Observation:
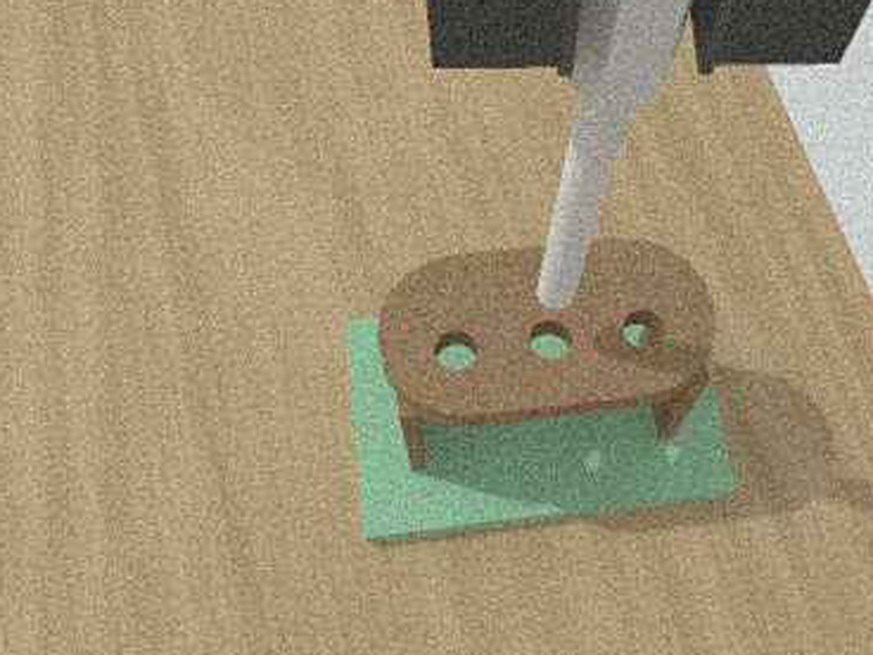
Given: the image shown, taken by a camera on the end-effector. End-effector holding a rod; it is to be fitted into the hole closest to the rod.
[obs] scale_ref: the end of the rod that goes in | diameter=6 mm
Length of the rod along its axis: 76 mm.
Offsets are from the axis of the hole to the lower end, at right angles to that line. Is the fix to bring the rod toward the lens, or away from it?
Toward the lens, 2.1 mm.
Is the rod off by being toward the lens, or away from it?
Away from the lens, 2.1 mm.
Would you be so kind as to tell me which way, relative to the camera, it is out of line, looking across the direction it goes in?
Away from the camera
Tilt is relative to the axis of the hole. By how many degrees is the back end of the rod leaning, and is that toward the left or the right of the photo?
3°, toward the right.
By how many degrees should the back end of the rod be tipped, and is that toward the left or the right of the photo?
3°, toward the left.
